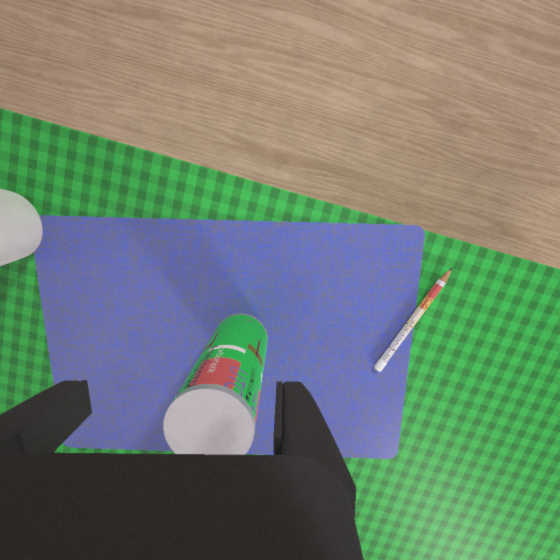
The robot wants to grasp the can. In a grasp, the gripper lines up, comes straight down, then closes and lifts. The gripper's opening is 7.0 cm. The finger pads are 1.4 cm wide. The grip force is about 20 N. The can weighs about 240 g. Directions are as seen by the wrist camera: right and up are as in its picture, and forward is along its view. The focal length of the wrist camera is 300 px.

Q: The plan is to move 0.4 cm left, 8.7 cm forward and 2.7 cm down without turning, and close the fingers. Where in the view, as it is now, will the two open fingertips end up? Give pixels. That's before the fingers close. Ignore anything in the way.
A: (167, 385) and (271, 385)

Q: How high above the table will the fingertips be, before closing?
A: 10.6 cm

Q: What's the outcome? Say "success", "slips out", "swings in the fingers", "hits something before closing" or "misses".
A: success

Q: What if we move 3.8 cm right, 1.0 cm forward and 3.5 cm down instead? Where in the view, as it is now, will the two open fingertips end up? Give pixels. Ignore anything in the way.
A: (199, 471) and (371, 473)

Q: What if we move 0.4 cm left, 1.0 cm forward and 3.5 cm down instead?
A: (96, 472) and (267, 474)
